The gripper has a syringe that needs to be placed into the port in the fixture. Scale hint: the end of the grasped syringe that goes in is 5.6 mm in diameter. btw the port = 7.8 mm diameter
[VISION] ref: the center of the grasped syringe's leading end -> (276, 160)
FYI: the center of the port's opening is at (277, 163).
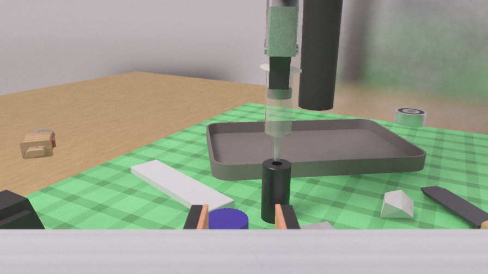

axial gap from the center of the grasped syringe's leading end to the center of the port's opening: 1 mm
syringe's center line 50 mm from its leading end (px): (279, 92)
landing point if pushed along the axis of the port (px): (276, 161)
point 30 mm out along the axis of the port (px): (278, 123)
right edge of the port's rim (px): (282, 163)
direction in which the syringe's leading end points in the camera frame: [-0.01, 0.94, 0.33]
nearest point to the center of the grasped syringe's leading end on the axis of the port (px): (277, 161)
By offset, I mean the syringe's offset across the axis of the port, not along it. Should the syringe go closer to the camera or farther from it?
Closer
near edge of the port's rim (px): (276, 165)
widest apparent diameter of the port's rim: 11 px
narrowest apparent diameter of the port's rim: 4 px
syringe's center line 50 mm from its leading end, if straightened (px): (279, 92)
